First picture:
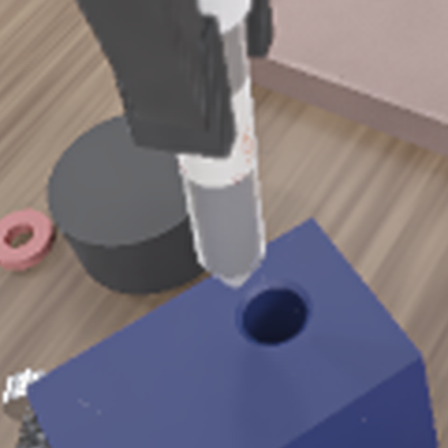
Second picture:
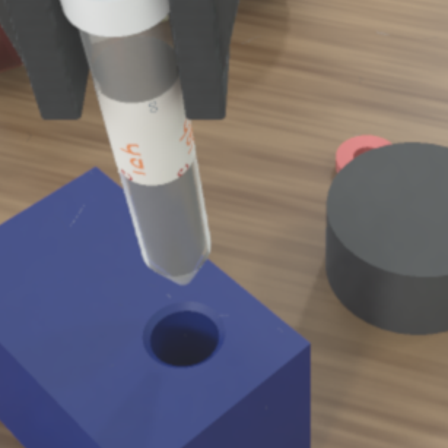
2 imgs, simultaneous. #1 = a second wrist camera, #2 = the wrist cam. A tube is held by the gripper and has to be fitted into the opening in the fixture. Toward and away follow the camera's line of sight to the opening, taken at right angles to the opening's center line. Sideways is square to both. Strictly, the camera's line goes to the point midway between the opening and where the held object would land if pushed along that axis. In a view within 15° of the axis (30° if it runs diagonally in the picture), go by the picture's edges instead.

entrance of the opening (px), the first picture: (273, 312)
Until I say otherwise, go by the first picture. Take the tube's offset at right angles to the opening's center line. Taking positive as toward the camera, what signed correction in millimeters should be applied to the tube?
+3 mm
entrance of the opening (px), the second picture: (184, 334)
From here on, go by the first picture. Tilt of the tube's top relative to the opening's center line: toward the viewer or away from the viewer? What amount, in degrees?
6° toward
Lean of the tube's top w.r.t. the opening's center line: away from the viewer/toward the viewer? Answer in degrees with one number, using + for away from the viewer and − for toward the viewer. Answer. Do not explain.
-6
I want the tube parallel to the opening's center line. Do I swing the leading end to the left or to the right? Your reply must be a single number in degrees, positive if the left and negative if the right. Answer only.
-8
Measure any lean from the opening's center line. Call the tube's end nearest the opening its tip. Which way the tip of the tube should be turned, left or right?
It should be turned to the right.
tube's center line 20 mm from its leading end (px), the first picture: (227, 222)
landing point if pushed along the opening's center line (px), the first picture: (247, 307)
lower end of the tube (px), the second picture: (183, 277)
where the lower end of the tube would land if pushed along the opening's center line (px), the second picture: (188, 310)
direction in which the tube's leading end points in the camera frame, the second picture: [0.01, 0.55, 0.84]
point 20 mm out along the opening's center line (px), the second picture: (174, 266)
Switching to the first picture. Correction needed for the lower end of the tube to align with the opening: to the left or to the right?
right
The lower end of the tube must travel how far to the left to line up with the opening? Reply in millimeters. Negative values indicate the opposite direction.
-5
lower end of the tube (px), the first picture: (235, 280)
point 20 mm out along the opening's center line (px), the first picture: (251, 255)
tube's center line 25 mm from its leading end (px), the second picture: (166, 203)
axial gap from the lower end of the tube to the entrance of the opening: 10 mm
